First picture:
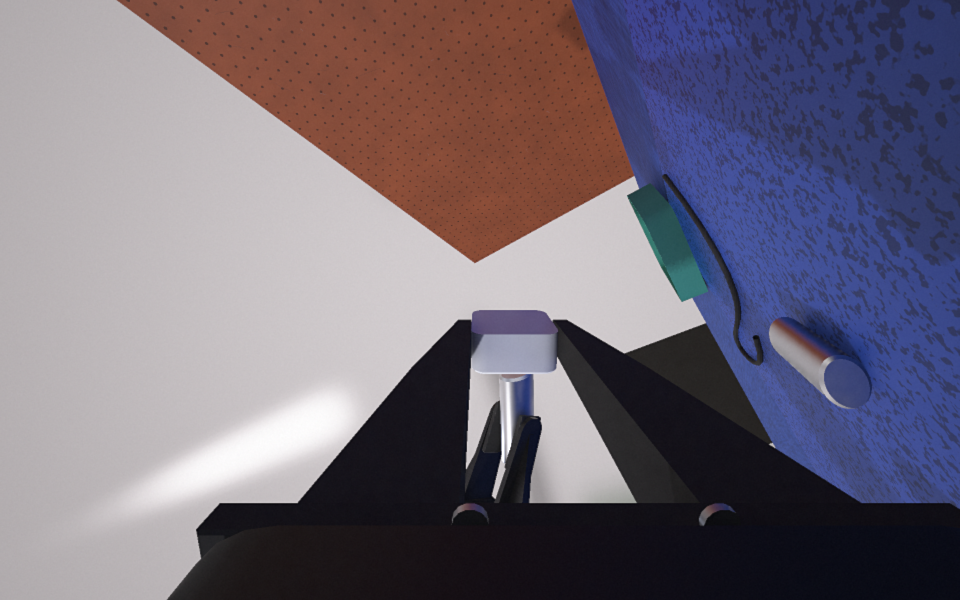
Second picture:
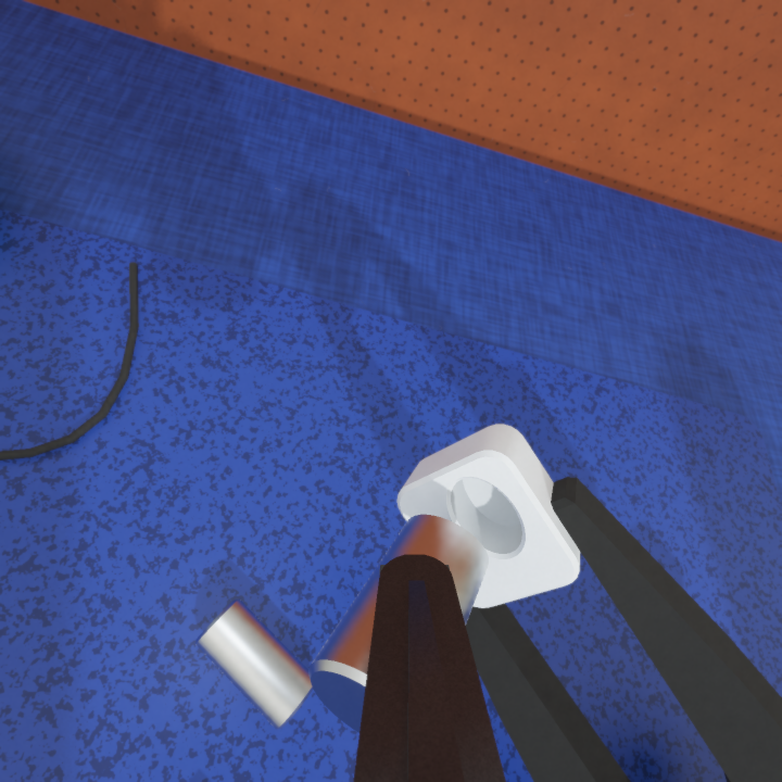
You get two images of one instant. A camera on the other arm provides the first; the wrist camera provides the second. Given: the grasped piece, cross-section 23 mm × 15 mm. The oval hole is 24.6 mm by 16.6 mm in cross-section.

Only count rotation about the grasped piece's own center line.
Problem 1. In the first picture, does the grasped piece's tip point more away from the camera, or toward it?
toward
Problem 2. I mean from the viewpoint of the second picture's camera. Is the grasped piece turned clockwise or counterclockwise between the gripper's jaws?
clockwise
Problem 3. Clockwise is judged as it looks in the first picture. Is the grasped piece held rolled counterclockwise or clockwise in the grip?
counterclockwise
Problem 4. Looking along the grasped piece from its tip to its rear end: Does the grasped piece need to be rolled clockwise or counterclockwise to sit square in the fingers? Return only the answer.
clockwise
